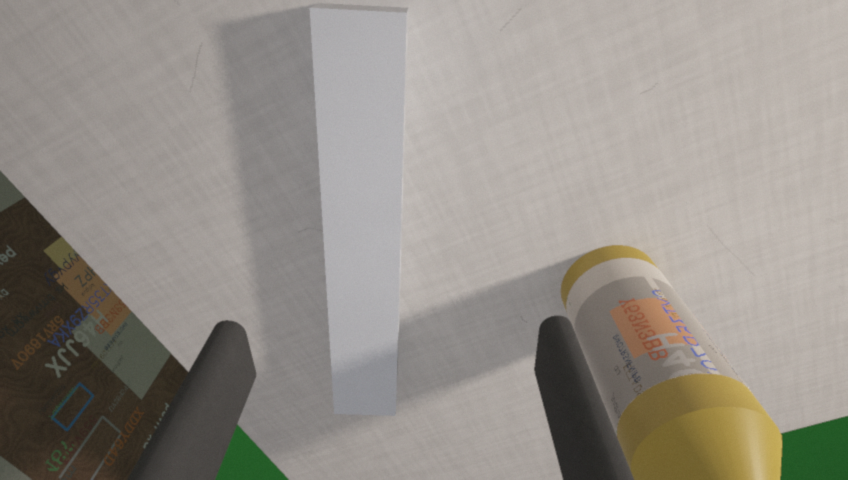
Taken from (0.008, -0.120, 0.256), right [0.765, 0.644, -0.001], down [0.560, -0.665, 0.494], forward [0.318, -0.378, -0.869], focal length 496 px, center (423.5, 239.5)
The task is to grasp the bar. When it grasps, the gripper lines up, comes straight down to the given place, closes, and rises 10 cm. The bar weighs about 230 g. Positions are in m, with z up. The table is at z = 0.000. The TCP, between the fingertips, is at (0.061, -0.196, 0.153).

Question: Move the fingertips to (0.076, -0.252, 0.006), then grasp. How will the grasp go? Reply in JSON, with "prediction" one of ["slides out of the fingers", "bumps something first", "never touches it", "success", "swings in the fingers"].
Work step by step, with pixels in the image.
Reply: Open fingertips: (301, 244) and (433, 242)
Their height above the table: 0.006 m
Way in: clear.
The fingers overlap it by 0.019 m from their tips.
Width at the pads: 0.041 m
Once gripped, the pads press on it head-on.
Weight: about 230 g
Center of mass: (364, 246), 0.002 m horizontally from the middle of where it's gripped
The pads can hold that.
Answer: {"prediction": "success"}

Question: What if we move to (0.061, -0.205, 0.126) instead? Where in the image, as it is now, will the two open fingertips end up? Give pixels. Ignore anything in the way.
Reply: (263, 309) and (498, 306)

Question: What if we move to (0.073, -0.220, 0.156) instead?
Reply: (242, 422) and (505, 419)

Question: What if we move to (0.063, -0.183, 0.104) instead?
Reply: (317, 235) and (537, 231)

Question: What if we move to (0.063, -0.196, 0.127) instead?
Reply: (282, 297) and (524, 294)

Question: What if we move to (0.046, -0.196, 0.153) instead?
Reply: (202, 322) and (495, 318)

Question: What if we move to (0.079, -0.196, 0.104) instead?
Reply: (335, 282) and (543, 279)

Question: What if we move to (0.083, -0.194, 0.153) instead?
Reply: (322, 383) and (594, 379)
